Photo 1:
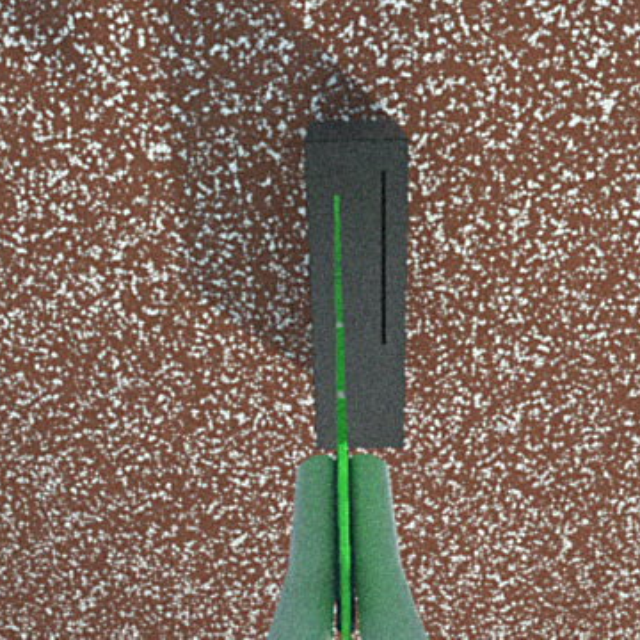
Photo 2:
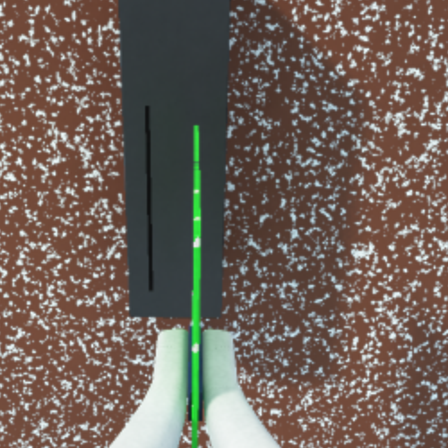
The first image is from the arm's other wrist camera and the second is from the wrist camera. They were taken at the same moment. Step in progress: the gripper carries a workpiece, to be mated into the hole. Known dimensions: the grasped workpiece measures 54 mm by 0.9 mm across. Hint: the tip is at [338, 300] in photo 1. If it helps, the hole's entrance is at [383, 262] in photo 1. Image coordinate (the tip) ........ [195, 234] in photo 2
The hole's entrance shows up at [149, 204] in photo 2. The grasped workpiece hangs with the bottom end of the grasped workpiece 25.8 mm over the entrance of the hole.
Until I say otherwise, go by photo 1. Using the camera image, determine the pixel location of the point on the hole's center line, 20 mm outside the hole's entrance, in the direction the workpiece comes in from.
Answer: [390, 291]
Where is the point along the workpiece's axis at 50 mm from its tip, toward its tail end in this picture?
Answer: [341, 432]
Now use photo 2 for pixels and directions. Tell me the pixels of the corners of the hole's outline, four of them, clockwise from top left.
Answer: [145, 110], [149, 110], [153, 288], [149, 288]
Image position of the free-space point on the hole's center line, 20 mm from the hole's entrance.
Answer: [144, 224]
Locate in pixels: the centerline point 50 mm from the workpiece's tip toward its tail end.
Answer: [195, 313]
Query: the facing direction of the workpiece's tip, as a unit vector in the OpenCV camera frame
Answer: [-0.02, -0.44, 0.90]
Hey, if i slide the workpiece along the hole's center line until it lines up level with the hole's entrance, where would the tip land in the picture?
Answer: [195, 207]
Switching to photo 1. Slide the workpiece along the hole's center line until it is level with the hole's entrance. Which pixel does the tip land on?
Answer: [337, 261]
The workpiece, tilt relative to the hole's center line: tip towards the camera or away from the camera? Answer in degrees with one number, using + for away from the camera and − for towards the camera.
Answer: 0
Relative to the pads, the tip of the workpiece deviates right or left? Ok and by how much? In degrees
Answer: 0°
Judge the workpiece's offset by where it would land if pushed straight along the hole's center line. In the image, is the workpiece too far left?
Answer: Yes
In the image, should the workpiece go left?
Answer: No
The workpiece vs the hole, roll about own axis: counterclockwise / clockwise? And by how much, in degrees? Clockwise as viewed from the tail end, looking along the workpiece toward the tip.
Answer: 0°
